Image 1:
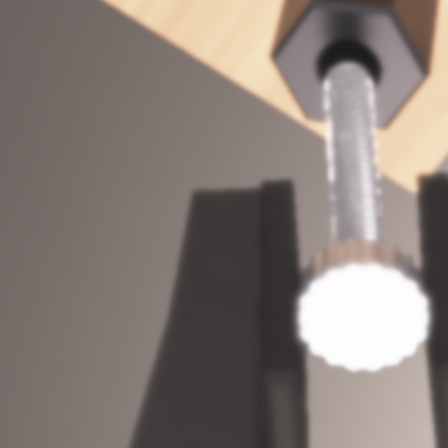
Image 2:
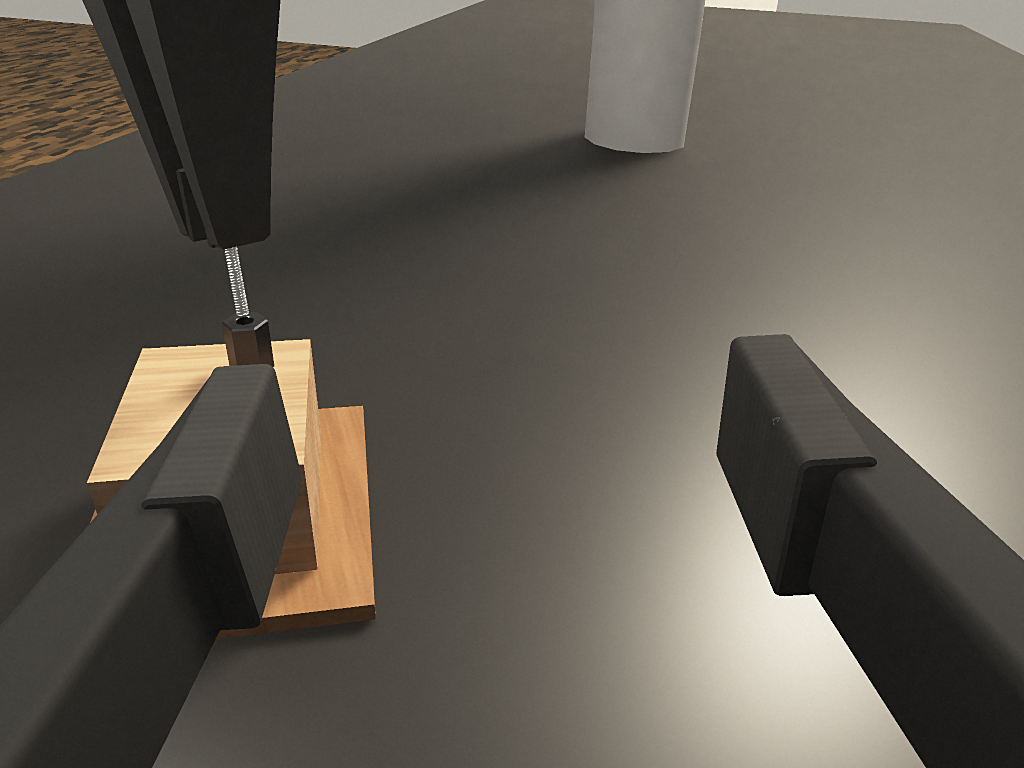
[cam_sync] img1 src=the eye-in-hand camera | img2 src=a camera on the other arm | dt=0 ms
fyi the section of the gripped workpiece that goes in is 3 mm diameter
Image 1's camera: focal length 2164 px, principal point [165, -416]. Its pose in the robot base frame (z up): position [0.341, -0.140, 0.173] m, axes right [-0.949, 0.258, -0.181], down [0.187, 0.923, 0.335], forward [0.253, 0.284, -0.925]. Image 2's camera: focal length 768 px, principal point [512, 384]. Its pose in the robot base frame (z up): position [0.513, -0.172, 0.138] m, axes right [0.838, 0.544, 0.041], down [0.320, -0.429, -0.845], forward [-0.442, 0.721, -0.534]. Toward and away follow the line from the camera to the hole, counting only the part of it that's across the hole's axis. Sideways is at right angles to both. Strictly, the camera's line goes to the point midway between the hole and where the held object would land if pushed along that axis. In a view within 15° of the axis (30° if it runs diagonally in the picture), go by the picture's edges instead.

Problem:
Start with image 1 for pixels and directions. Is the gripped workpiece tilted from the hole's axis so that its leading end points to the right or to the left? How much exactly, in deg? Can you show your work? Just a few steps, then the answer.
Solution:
Leading end at [348, 80]
20 mm back along its center line: [361, 286]
If it were straight, that would be at [312, 273]
The difference has a component of 51.1 px to the right
At about 17.74 px/mm, that's 51.1 / 17.74 = 2.9 mm
Its back end leans asin(2.9 / 20) = 8° that way, so its leading end points to the left
=> left, 8°
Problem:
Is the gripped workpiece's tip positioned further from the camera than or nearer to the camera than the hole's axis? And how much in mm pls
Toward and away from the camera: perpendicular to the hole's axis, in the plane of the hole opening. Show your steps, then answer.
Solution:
Image 1: leading end at [348, 80], hole at [348, 68]
Image 2: leading end at [242, 314], hole at [244, 320]
Let g be the gap along the axis, d the offset away from image 1's camera, and s the offset to the right in image 1
s ≈ 0.1 mm
In image 1 it looks 0.8 mm out along the axis: 0.54 g + 0.84 d = 0.8
In image 2 it looks 1.5 mm out along the axis: 0.89 g + 0.11 d + 0.44 s = 1.5
Solving: g = 1.6 mm, d = -0.1 mm
=> nearer, 0.1 mm
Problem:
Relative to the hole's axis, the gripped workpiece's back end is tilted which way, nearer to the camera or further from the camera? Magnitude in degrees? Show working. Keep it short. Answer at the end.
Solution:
If it were straight, the gripped workpiece would be seen about 33° from end-on
It's seen about 35° from end-on
Its back end leans 35 - 33 = 2° further from the camera, so its leading end points nearer to the camera
=> further, 2°
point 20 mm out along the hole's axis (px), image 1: [313, 256]
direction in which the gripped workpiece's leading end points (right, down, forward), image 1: [0.04, -0.37, 0.93]
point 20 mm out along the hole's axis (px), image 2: [232, 242]
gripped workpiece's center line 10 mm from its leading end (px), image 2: [235, 274]
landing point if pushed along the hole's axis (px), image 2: [243, 320]
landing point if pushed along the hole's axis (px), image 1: [350, 67]
